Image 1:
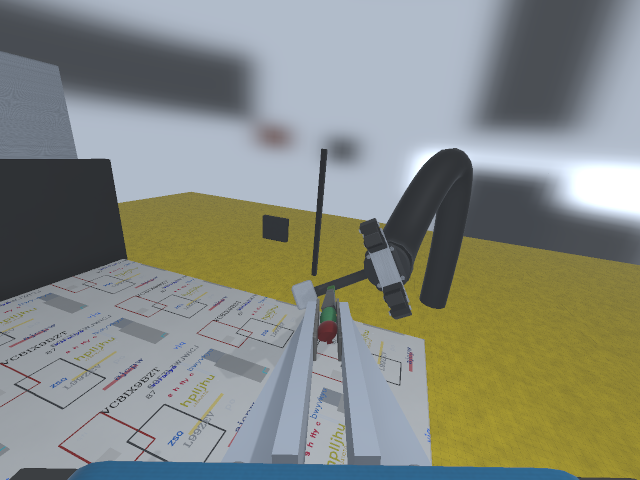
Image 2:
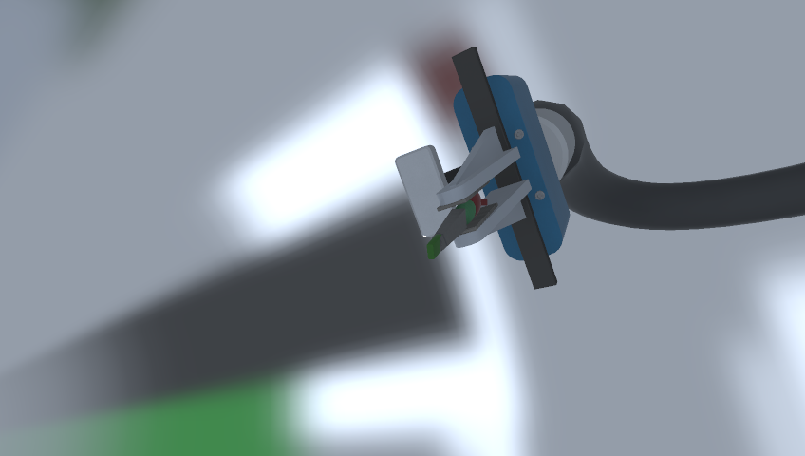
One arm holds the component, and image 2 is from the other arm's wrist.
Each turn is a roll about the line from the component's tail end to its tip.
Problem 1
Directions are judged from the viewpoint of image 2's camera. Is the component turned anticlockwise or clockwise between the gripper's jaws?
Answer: clockwise
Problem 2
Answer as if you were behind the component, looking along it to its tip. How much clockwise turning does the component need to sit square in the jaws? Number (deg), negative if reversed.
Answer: +17
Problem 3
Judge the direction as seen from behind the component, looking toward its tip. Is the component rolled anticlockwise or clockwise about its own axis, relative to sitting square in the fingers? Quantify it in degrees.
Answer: anticlockwise, 17 degrees
